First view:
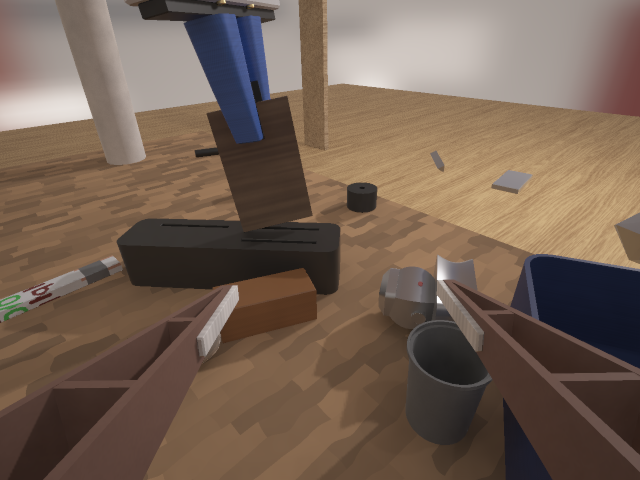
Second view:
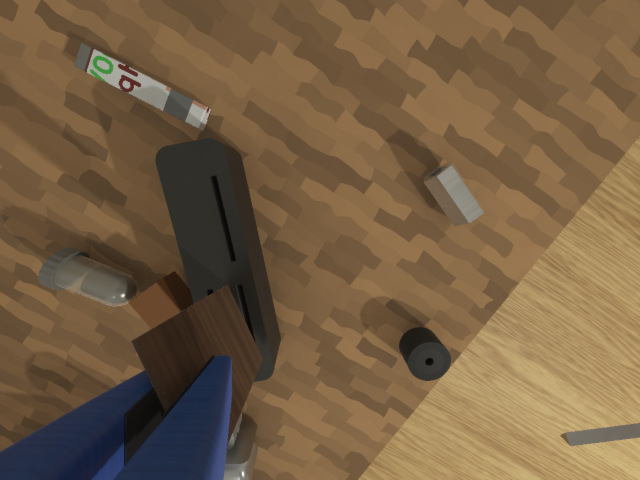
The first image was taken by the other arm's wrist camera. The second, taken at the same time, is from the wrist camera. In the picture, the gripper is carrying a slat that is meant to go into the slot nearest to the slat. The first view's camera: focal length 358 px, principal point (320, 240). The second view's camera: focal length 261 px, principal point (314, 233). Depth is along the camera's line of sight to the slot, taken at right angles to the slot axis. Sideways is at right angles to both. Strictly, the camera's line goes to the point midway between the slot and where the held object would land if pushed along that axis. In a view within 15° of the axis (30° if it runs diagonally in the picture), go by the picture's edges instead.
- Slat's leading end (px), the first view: (278, 223)
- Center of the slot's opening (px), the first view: (283, 228)
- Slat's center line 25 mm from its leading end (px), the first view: (270, 191)
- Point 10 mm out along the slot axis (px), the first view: (282, 215)
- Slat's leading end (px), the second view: (243, 322)
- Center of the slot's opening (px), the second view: (248, 323)
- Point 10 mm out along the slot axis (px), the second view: (243, 331)
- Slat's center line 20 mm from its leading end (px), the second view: (233, 334)
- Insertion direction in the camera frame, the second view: [0.01, -0.17, 0.99]
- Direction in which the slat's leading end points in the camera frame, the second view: [0.00, 0.00, 1.00]
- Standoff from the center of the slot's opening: 4.0 mm
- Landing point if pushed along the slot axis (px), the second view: (245, 319)
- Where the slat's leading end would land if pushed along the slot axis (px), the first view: (278, 228)
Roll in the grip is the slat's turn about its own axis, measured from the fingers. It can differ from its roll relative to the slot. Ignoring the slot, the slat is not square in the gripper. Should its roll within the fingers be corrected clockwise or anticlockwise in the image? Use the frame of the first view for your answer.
Clockwise
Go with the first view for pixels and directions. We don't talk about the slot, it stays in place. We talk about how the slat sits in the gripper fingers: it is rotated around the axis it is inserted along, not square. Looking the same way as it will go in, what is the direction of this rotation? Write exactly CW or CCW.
CCW
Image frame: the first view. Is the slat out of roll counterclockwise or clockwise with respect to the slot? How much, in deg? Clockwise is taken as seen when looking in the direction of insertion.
15.6 deg counterclockwise
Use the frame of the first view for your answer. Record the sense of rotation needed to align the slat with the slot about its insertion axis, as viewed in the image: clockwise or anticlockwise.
clockwise
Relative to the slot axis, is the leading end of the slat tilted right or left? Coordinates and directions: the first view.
Right
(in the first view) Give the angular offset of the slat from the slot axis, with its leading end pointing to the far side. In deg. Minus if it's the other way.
-4.2
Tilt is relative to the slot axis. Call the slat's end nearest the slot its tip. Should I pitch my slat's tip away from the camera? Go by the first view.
Yes.
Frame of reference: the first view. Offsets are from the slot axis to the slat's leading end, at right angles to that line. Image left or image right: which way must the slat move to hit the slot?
Image right
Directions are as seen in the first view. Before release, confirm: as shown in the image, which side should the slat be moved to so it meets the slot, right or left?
Right
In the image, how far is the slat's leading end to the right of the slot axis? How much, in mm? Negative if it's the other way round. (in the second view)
-2.6
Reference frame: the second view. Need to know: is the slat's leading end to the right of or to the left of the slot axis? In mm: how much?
2.6 mm left
